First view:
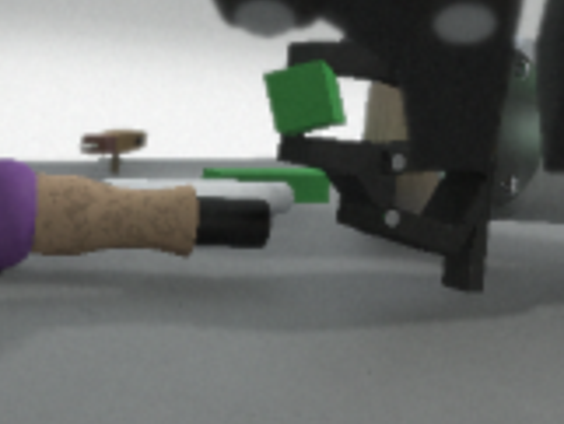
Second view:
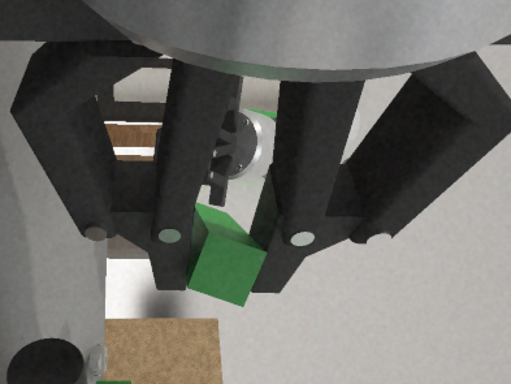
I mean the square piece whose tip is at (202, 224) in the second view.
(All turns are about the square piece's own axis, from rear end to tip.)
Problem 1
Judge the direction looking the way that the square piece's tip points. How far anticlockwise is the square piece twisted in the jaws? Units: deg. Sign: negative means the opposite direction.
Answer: -18
